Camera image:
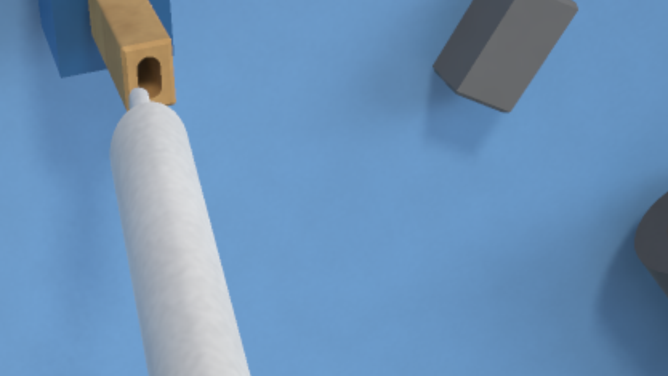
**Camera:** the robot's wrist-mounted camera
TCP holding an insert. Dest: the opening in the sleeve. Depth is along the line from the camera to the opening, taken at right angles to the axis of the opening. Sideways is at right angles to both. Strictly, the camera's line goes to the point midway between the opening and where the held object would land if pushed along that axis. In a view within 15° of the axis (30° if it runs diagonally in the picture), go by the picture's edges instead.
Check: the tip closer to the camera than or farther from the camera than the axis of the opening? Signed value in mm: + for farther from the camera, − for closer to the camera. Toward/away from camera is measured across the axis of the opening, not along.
-1
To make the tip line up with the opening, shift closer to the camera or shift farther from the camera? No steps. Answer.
Farther
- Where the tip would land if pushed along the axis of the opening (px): (125, 74)
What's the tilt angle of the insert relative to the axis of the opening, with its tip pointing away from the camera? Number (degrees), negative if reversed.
-5
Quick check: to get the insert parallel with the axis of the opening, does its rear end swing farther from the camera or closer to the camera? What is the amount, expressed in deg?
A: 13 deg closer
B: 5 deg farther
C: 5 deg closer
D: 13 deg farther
C
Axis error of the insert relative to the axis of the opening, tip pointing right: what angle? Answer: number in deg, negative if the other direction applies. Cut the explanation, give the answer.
7
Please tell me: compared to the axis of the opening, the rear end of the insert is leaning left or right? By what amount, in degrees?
7 deg left
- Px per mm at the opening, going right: 10.7
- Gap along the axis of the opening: 6 mm
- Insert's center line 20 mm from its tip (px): (166, 229)
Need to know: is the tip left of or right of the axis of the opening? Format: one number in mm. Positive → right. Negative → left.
-2
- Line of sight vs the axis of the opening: 25 deg
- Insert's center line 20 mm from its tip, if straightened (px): (185, 201)
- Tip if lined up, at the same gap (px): (163, 104)
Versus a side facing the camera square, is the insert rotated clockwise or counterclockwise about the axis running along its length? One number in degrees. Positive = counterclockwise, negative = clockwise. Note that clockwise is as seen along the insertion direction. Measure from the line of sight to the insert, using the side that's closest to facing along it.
-9
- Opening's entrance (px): (149, 77)
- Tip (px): (138, 101)
